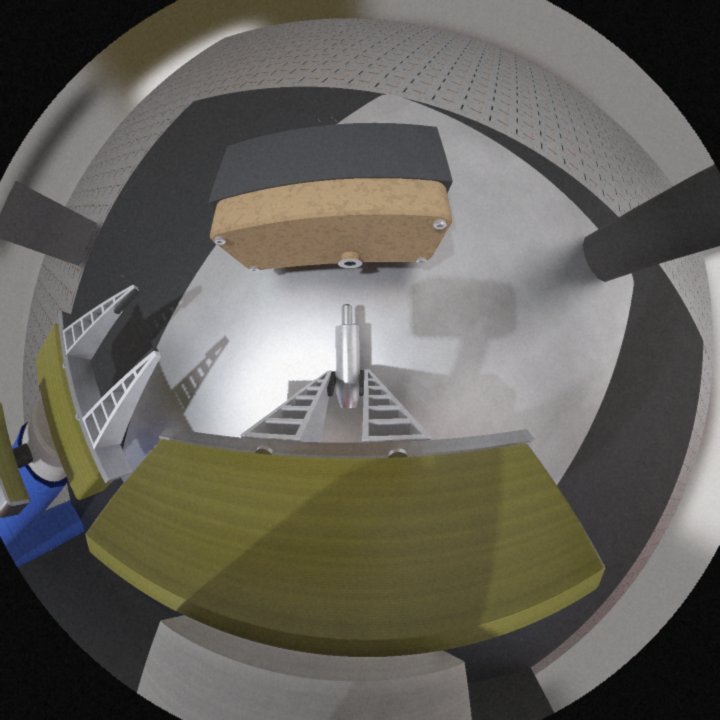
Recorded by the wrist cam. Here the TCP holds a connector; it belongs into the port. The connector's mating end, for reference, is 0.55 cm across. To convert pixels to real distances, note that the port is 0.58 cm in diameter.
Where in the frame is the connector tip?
(346, 304)
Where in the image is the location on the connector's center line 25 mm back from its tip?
(347, 354)
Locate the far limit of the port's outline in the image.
(350, 265)
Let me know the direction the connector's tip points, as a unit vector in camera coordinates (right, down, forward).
[-0.02, -1.00, 0.02]
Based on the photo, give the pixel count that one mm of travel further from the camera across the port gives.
0.8
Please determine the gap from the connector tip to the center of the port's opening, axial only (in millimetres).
17.8 mm
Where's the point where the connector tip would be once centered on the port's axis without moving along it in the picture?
(350, 299)
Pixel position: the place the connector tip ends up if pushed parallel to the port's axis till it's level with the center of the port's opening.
(346, 271)
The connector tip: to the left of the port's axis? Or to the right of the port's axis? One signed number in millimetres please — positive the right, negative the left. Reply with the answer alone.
-1.7
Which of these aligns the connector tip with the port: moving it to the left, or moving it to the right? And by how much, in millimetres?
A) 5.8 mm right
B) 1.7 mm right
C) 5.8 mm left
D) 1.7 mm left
B
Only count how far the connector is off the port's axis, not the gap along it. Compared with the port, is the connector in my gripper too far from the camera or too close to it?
It's too far from the camera.
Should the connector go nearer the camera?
Yes
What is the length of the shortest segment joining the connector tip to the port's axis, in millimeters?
11.3 mm
